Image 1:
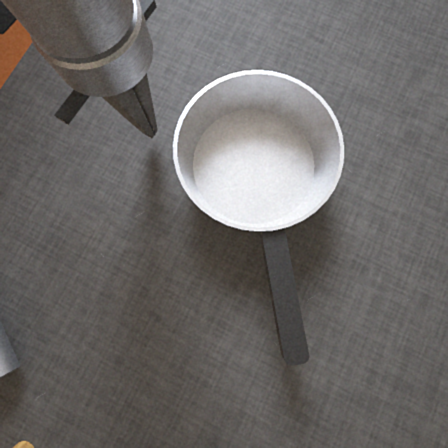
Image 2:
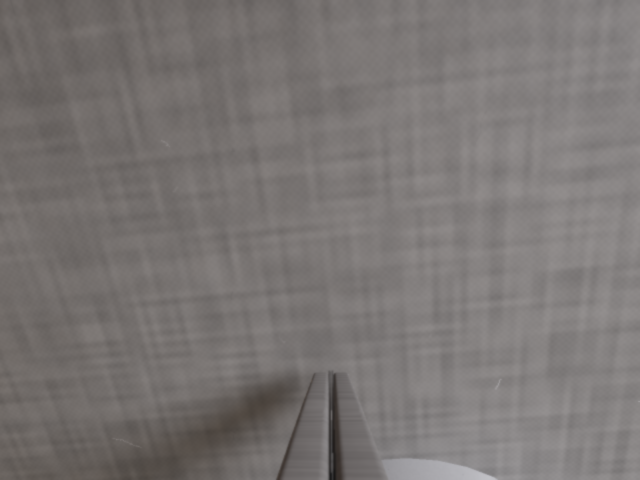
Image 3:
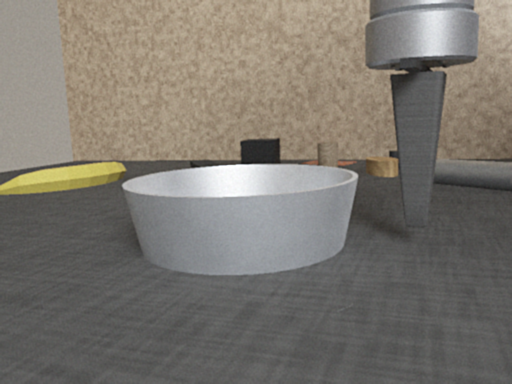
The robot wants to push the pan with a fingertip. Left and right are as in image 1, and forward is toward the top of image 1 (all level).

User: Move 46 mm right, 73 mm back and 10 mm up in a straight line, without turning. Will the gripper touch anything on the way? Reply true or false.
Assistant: true
